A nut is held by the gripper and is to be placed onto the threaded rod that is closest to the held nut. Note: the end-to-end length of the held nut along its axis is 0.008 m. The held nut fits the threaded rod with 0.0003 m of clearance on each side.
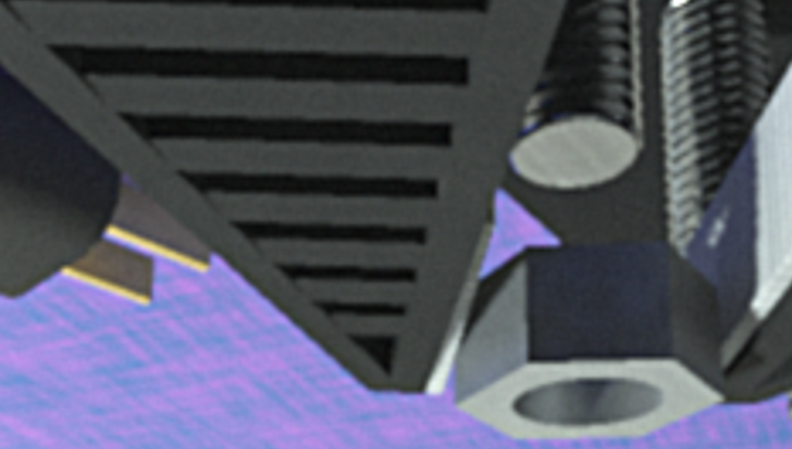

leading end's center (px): (583, 289)
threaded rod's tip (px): (574, 155)
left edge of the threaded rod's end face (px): (510, 160)
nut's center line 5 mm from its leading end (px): (586, 355)
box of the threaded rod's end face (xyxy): [510, 119, 640, 188]
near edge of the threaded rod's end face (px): (573, 119)
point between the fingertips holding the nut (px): (560, 328)
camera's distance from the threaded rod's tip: 11.5 cm
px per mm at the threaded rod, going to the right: 13.6
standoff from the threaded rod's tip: 12.7 mm
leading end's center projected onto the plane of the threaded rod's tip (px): (580, 133)
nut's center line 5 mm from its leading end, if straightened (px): (585, 354)
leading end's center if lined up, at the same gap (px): (577, 307)

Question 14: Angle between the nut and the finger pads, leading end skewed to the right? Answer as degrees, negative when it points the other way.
-1

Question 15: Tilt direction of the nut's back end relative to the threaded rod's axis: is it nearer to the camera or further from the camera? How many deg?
3 degrees further

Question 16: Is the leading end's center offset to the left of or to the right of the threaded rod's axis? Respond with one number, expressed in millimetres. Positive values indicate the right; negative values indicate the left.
+0.5

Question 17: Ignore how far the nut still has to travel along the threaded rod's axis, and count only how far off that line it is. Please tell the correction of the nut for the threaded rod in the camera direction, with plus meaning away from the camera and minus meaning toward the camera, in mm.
+2.9 mm

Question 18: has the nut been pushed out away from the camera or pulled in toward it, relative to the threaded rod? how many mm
pulled in toward the camera, 2.9 mm
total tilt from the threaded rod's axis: 3 degrees
